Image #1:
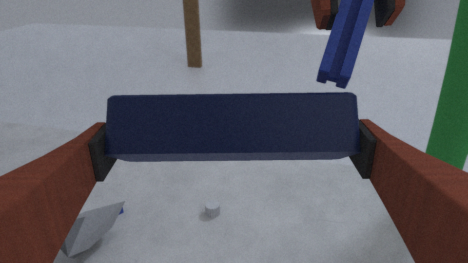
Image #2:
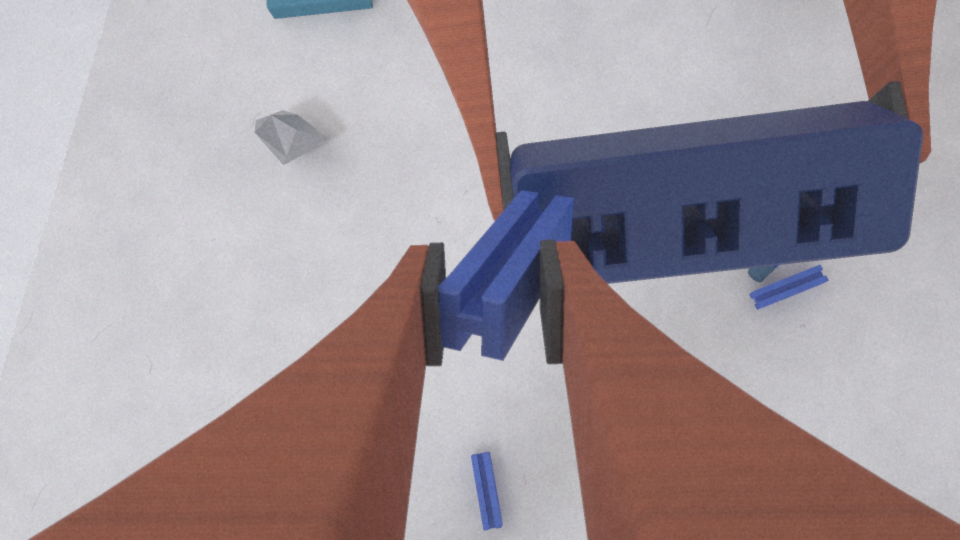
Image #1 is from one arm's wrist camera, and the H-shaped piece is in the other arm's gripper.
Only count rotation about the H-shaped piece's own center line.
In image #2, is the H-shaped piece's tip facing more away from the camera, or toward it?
Away
